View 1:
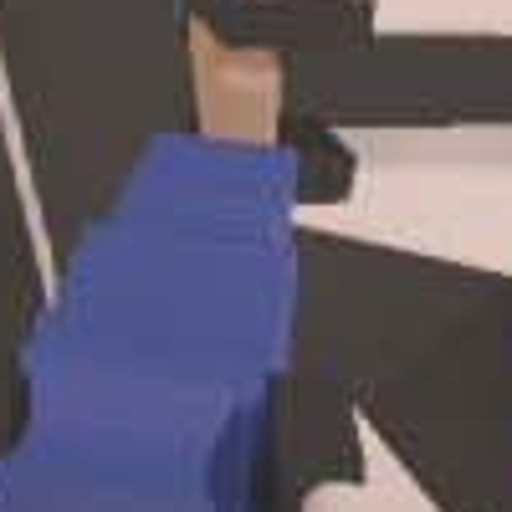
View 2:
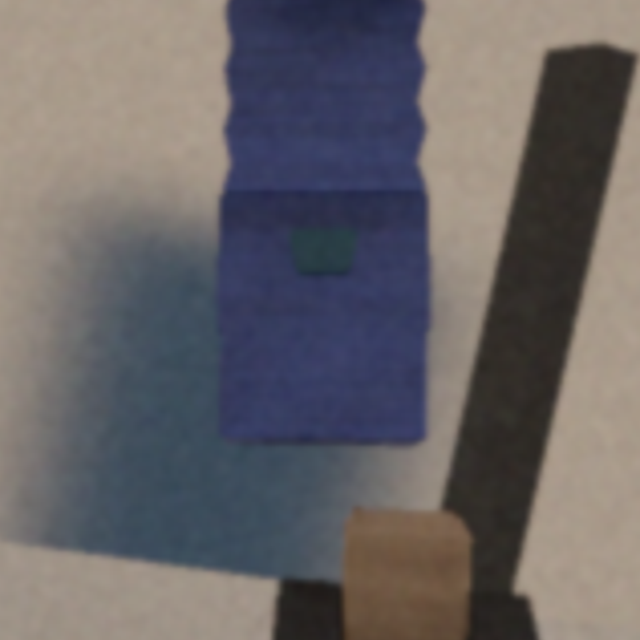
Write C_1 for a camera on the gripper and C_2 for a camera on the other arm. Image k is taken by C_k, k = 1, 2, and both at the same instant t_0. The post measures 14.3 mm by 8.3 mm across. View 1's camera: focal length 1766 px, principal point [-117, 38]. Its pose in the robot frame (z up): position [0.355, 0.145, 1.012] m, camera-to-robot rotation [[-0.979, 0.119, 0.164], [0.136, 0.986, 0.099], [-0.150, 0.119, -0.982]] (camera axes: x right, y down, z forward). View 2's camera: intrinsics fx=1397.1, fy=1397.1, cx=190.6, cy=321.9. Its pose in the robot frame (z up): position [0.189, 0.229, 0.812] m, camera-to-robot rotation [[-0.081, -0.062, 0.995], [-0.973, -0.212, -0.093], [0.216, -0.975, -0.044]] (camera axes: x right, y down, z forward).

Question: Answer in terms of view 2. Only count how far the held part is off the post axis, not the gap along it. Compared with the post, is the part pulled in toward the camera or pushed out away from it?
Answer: Pushed out
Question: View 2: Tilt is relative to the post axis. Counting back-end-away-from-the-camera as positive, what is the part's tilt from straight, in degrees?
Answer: 11 degrees
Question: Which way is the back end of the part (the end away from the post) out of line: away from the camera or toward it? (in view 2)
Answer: Away from the camera
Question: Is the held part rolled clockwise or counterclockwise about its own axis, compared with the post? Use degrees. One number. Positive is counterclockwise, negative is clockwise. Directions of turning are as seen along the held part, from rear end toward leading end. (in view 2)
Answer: +1
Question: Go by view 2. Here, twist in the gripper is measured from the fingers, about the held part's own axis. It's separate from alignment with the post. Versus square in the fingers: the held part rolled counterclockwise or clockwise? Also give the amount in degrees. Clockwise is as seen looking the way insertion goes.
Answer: 1° counterclockwise
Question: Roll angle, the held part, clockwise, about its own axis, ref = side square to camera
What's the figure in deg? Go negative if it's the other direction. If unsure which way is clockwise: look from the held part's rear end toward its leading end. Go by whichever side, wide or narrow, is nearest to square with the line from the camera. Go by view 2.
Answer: -1
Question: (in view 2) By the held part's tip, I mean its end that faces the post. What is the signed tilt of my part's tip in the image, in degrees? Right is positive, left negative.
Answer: 2°
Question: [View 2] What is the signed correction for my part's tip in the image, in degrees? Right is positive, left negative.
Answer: -2°
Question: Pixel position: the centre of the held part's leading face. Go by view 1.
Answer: [218, 226]
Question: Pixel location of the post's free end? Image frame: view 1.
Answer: [244, 129]
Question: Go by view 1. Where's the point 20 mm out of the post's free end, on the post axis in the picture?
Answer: [257, 190]
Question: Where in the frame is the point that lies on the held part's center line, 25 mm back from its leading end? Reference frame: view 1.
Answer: [187, 319]
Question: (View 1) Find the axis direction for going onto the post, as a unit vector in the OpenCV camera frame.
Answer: [0.12, -0.30, 0.95]
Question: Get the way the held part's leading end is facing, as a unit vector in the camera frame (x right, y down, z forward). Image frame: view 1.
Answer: [0.31, -0.32, 0.90]
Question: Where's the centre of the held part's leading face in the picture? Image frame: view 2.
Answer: [321, 442]
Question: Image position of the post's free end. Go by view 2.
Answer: [406, 513]
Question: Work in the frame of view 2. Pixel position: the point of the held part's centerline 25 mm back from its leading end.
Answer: [322, 237]
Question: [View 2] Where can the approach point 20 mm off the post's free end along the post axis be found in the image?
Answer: [413, 343]
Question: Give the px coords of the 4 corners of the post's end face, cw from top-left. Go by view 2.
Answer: [353, 505], [457, 510], [462, 520], [354, 515]
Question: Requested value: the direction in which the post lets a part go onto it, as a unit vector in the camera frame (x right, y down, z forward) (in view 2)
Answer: [-0.03, 1.00, 0.06]
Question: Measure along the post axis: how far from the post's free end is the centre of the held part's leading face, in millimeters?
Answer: 7 mm
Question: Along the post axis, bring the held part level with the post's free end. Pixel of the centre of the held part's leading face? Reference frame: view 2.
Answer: [319, 504]
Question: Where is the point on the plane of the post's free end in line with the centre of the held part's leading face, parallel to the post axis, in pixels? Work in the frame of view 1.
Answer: [214, 203]
